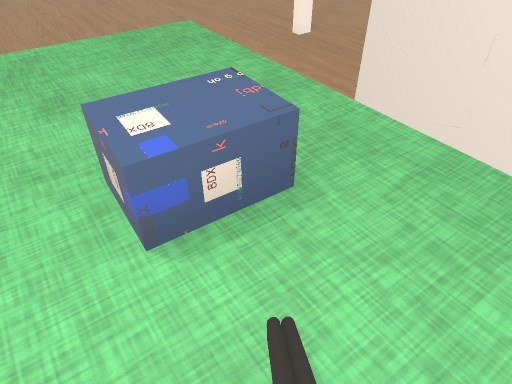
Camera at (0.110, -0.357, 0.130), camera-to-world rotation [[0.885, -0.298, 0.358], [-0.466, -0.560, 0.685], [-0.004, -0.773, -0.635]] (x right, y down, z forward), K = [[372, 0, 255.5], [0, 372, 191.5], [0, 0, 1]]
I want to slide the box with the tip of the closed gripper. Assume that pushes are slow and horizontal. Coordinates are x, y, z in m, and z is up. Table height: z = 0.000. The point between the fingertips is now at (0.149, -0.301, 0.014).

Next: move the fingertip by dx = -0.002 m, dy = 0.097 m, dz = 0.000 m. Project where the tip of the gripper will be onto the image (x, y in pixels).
(180, 179)

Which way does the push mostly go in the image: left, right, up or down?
up

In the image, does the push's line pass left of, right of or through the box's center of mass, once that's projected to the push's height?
Left of it

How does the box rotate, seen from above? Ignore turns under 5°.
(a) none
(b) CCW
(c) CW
c

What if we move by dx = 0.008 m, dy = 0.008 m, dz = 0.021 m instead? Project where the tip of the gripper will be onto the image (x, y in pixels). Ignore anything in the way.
(291, 264)
